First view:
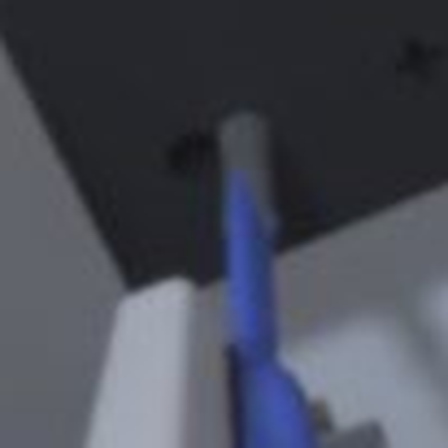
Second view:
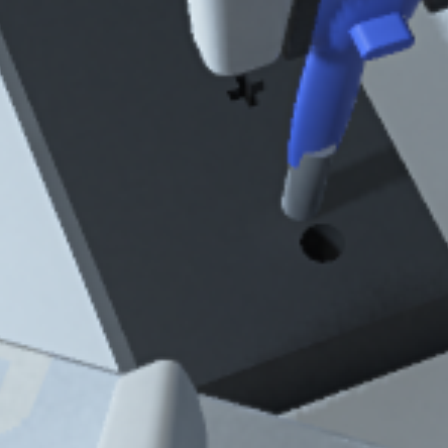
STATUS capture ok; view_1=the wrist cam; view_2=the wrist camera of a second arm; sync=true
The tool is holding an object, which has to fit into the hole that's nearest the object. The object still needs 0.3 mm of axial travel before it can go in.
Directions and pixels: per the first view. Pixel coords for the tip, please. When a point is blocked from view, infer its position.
x=246, y=132
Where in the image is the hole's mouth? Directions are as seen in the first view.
x=194, y=157
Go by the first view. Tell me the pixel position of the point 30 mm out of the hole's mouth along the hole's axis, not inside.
x=225, y=387
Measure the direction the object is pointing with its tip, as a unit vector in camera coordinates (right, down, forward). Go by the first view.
[-0.03, -0.38, 0.92]
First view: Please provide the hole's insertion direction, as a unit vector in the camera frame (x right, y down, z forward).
[-0.10, -0.30, 0.95]
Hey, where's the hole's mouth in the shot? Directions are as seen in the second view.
x=322, y=243
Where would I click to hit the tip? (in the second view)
x=300, y=204
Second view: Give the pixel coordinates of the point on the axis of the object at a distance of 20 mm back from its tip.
x=328, y=92
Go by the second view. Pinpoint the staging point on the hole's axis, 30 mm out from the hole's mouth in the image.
x=338, y=47
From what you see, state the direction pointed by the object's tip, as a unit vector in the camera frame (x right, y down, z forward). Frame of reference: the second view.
[-0.11, 0.57, 0.82]
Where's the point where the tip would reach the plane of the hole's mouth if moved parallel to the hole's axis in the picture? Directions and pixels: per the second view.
x=300, y=206
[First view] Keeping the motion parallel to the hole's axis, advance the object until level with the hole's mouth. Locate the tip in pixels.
x=246, y=130
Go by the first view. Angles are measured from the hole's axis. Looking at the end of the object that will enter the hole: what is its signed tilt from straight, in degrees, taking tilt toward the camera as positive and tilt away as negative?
4°
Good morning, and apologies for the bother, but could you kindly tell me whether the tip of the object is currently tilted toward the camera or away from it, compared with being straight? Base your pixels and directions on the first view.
Toward
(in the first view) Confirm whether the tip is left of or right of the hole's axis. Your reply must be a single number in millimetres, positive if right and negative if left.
+4.1
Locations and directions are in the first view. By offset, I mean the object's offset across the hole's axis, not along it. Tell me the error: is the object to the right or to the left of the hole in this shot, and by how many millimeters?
To the right, 4.1 millimeters
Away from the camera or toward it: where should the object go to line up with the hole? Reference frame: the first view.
Away from it
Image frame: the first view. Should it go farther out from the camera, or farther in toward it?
Farther out from the camera, 1.4 mm.
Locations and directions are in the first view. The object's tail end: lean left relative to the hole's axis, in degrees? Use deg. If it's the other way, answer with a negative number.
+4
